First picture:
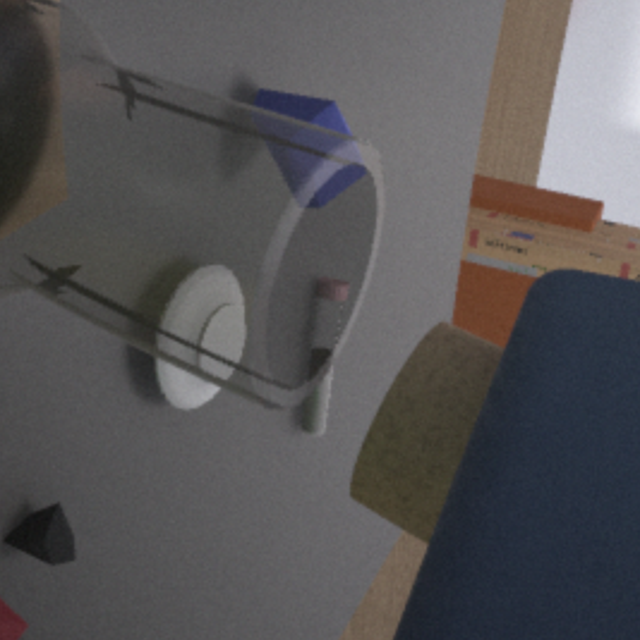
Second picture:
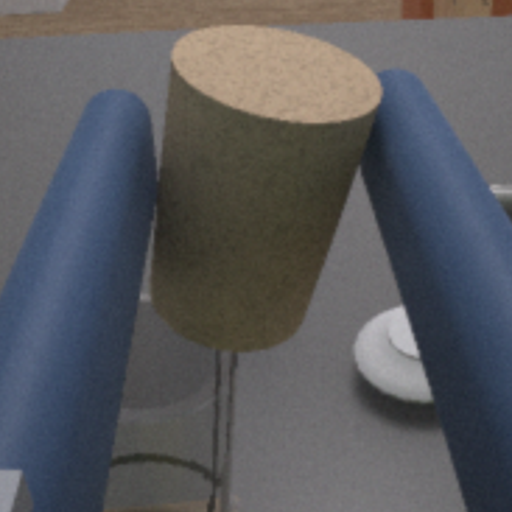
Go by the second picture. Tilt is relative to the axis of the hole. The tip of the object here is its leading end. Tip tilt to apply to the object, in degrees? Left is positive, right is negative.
-7°

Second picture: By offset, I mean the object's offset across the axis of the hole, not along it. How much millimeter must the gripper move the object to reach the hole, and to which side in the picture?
16 mm to the left

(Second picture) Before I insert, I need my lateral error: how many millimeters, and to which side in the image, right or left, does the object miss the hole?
16 mm, right

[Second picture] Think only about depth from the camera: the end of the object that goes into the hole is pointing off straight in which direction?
Away from the camera

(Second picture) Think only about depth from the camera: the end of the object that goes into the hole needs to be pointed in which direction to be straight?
Toward the camera

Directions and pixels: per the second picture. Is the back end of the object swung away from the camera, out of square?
No
